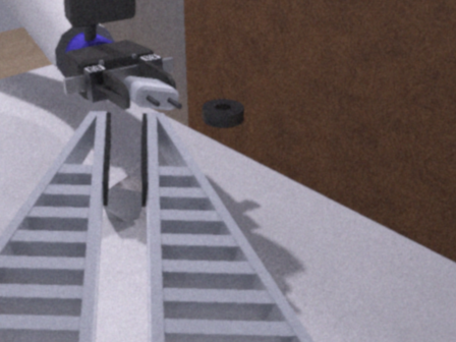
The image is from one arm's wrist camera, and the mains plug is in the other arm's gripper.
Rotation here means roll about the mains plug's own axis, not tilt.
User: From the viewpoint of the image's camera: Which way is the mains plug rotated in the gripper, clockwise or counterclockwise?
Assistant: clockwise
